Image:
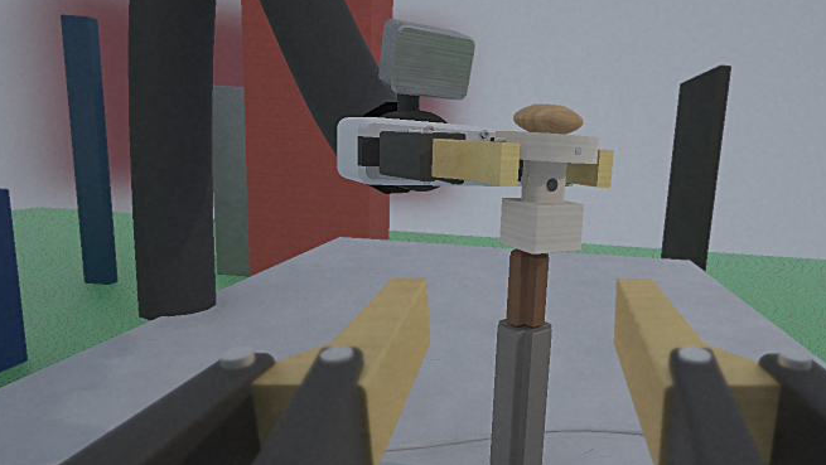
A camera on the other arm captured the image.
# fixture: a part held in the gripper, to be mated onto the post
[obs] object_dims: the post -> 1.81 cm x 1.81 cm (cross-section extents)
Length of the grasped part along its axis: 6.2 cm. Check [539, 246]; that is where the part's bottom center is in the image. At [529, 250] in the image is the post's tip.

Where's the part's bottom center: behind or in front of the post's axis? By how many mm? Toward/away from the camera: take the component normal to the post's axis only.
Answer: Unclear from this view: somewhere between 14 mm in front and 1 mm in front. A closer look or another angle would help.
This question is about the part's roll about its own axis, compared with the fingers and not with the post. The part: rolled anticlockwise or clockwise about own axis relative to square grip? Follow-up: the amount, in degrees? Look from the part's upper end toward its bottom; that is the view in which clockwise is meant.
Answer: 0°
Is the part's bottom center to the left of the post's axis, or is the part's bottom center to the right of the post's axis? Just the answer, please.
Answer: Right
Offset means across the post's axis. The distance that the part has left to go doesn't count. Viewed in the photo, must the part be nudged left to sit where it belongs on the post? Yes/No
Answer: Yes
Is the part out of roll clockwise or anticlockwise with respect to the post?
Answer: Clockwise
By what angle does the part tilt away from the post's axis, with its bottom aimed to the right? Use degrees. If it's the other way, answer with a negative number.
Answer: 0
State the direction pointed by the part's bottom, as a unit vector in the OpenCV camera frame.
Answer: [-0.06, 0.98, 0.18]
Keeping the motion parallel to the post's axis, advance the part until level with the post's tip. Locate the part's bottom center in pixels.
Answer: [539, 254]
